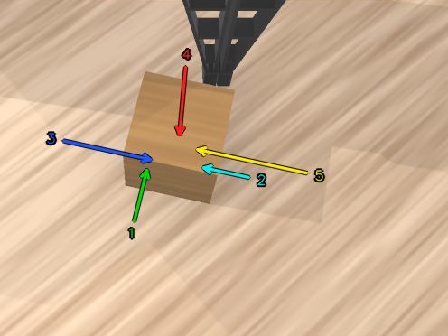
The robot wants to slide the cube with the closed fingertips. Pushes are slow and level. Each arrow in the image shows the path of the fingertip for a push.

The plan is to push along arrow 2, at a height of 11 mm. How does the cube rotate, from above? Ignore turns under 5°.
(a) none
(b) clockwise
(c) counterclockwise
b
